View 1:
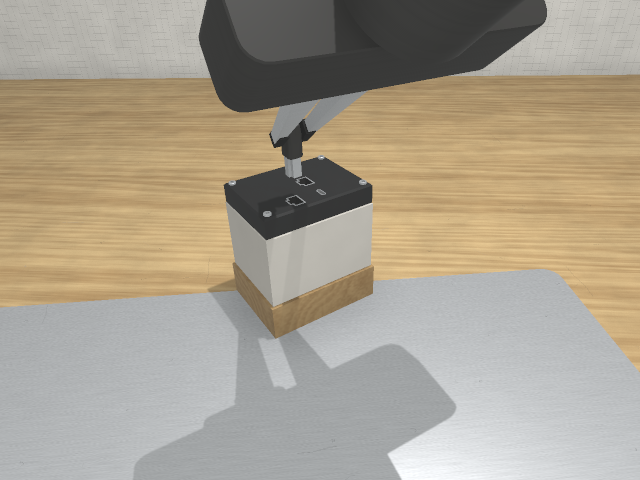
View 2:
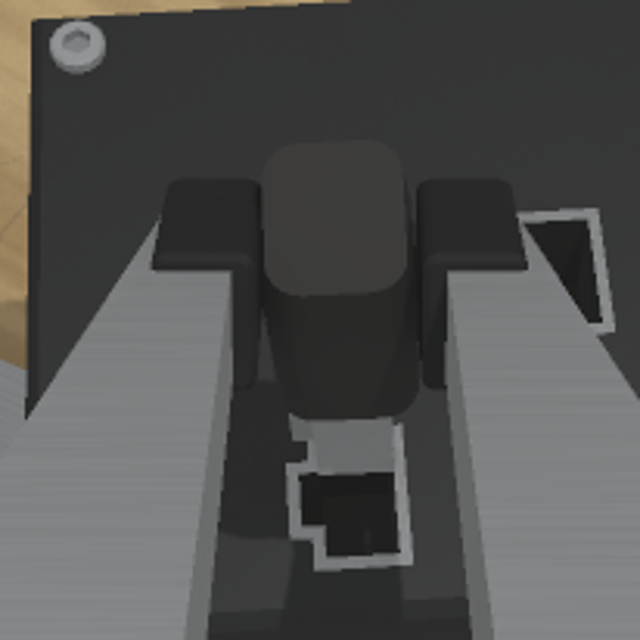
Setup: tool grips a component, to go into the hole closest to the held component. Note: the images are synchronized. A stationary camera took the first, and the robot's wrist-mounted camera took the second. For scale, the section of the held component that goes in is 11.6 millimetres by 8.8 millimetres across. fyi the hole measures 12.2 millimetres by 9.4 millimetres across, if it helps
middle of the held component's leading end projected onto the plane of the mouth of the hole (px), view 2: (356, 503)

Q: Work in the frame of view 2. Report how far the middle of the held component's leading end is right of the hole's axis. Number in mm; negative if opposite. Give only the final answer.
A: -0.3
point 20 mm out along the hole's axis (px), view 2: (357, 413)
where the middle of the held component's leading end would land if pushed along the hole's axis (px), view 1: (295, 200)
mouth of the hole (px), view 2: (359, 496)

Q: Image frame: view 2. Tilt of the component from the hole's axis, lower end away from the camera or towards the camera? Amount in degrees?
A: away, 1°
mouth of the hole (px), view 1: (295, 200)

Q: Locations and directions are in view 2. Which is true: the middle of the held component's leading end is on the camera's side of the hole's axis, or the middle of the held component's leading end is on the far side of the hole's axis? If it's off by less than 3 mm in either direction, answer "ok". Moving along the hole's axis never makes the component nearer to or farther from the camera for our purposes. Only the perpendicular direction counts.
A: ok
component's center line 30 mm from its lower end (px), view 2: (338, 262)

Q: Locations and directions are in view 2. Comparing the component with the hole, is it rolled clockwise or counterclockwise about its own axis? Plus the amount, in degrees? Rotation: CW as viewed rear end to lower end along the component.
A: clockwise, 2°
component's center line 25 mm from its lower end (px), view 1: (291, 141)

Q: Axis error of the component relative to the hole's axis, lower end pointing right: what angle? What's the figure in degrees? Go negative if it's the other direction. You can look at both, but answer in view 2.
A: +2

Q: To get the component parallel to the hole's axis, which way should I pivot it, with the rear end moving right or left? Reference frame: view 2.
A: right
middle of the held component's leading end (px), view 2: (354, 412)
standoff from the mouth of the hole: 21.7 mm
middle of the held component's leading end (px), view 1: (294, 174)
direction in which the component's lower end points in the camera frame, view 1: [0.05, 0.81, 0.58]

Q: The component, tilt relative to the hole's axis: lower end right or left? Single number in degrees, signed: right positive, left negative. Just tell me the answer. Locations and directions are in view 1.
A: +1

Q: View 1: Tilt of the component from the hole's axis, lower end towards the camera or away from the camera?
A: away

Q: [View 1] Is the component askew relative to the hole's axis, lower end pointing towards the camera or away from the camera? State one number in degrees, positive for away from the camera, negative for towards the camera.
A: +2
